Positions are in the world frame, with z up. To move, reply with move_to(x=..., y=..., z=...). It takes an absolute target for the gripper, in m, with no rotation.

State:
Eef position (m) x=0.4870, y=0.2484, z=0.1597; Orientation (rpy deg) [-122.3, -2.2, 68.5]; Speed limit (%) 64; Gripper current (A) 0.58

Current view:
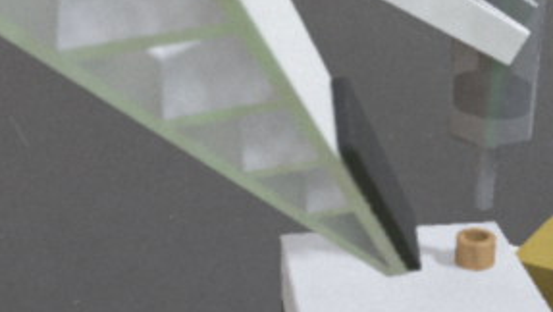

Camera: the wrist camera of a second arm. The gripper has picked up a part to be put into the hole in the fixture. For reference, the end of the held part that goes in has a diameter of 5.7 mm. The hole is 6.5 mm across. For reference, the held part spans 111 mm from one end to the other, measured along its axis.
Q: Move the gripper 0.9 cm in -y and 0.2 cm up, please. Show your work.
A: Now at x=0.4870, y=0.2484, z=0.1597
Move by x=0.0000, y=-0.0090, z=0.0020
x: 0.4870 + 0.0000 = 0.4870
y: 0.2484 - 0.0090 = 0.2394
z: 0.1597 + 0.0020 = 0.1617
=> move_to(x=0.4870, y=0.2394, z=0.1617)
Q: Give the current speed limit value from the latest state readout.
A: 64%
